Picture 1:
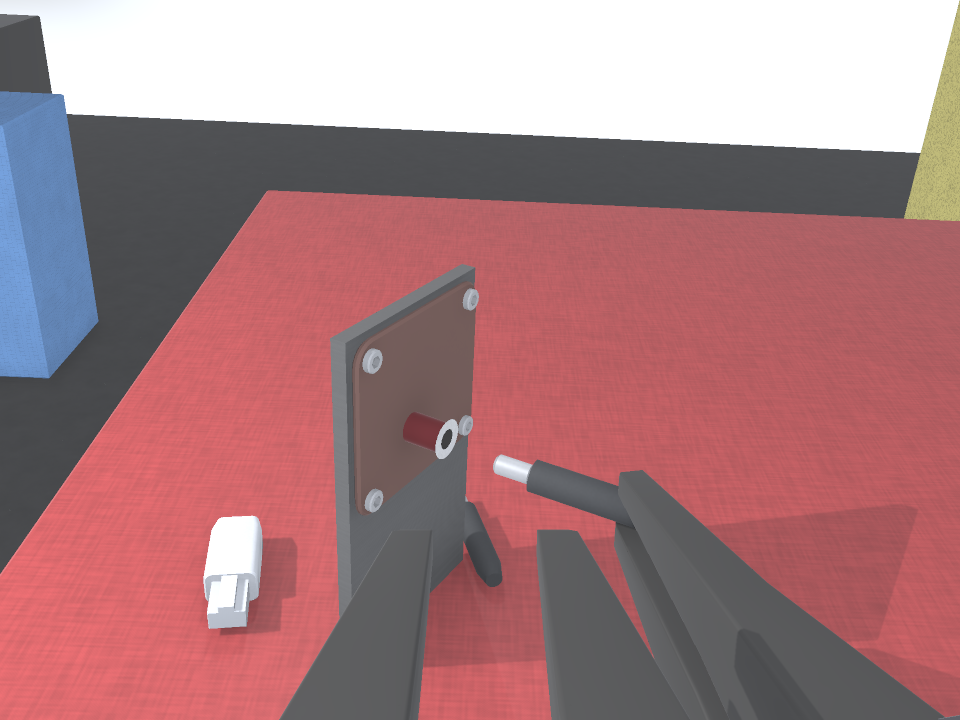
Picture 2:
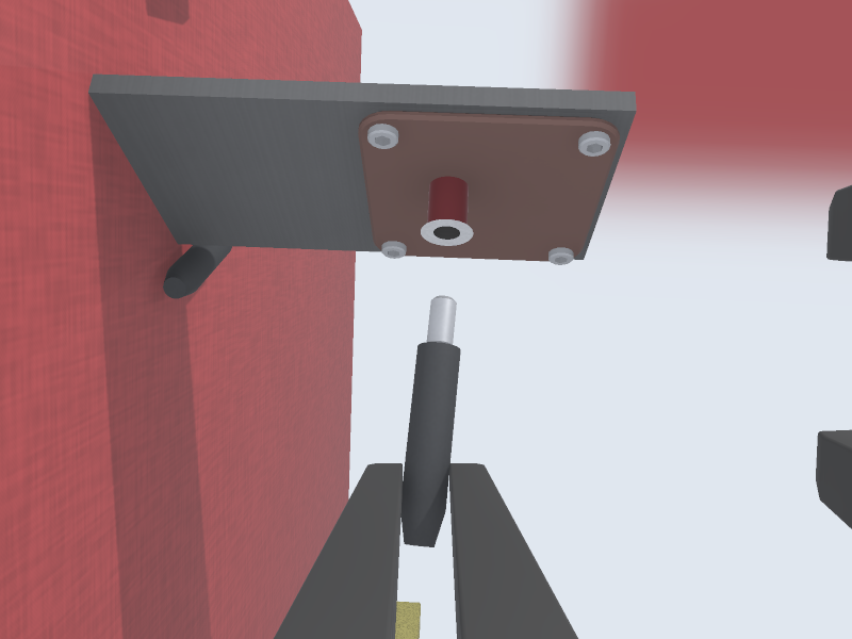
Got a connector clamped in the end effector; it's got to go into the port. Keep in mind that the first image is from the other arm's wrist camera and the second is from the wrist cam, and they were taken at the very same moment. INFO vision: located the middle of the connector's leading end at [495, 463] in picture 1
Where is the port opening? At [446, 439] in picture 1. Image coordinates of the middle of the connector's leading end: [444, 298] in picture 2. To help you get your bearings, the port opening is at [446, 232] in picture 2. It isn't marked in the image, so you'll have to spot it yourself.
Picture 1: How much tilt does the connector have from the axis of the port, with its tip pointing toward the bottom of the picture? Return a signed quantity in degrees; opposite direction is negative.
1
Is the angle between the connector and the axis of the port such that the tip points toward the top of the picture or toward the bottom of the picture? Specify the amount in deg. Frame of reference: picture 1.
down, 1°
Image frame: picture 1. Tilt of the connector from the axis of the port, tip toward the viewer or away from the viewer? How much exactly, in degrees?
toward, 7°
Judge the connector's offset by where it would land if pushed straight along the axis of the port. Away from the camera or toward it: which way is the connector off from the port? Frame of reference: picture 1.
toward
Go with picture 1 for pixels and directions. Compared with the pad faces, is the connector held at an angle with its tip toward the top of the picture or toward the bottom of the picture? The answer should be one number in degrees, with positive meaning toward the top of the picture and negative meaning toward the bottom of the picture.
6
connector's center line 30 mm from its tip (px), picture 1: [599, 498]
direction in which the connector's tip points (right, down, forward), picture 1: [-0.91, -0.27, 0.32]
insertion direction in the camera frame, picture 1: [-0.86, -0.27, 0.43]
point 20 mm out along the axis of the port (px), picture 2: [443, 314]
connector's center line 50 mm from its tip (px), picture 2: [419, 540]
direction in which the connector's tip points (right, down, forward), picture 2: [0.10, -0.95, 0.30]
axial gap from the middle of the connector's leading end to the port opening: 17.7 mm
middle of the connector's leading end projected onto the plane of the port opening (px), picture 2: [447, 226]
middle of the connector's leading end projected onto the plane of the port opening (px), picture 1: [441, 443]
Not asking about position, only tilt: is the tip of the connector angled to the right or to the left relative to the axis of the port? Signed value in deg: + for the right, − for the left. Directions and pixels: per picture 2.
3
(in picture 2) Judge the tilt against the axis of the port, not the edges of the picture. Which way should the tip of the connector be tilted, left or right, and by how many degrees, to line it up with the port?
Left, 3 degrees
